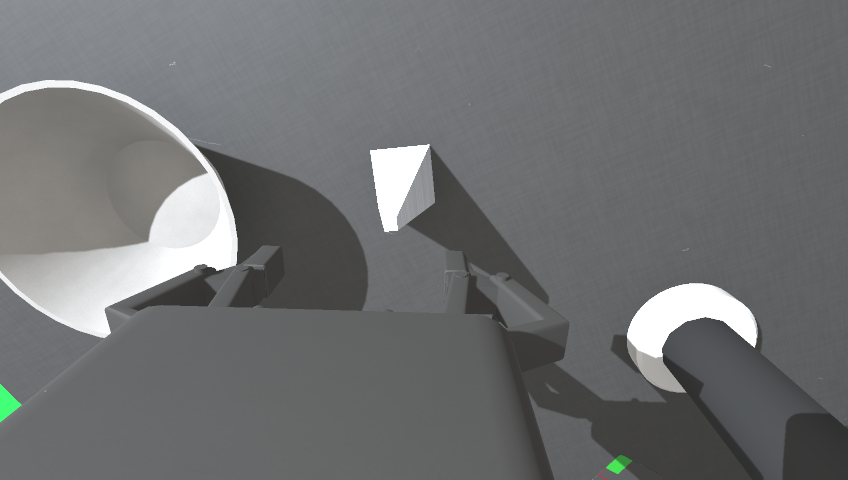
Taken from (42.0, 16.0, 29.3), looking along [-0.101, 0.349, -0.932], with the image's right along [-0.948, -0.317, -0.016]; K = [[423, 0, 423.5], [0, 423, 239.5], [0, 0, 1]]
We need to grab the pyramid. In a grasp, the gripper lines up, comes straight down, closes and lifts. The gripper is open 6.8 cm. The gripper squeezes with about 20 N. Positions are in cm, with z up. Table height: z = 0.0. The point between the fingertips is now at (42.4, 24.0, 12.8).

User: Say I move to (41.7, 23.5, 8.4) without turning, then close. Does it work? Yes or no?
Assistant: Yes

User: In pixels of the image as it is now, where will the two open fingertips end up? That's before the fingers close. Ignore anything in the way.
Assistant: (326, 222) and (456, 226)

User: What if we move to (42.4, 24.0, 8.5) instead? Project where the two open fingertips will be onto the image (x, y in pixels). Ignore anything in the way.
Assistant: (310, 227) and (440, 230)
